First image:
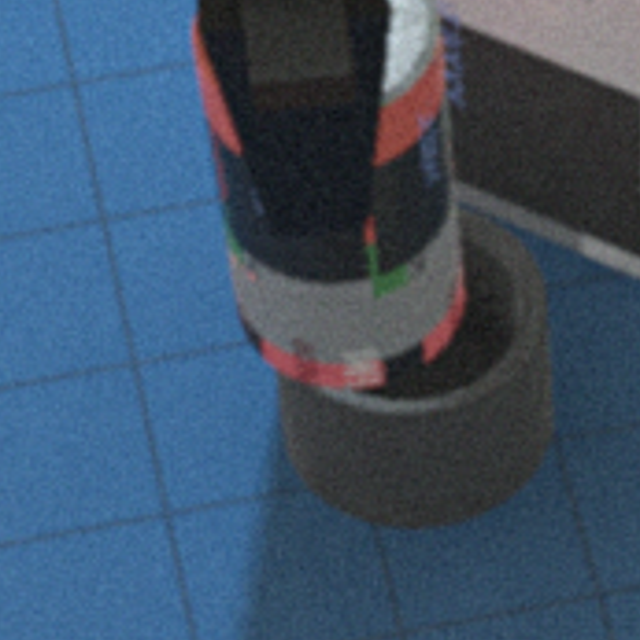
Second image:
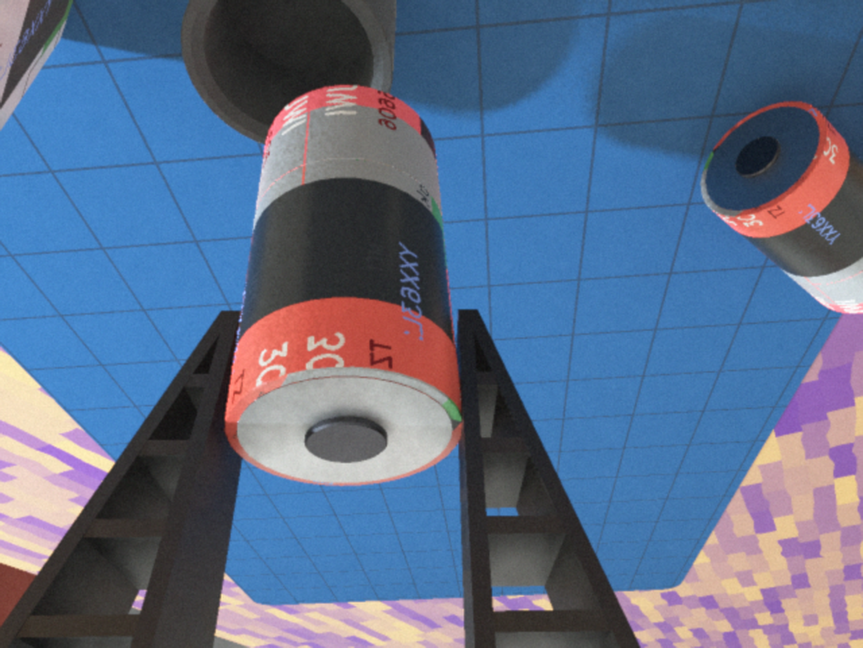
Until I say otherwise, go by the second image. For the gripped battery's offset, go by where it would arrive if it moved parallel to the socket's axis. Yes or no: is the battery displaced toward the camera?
No
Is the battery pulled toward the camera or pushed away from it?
pushed
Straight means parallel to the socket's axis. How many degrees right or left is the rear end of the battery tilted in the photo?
3° right.
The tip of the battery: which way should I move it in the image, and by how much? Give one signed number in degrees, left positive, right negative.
-3°
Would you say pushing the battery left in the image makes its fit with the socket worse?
No
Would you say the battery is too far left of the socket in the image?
No
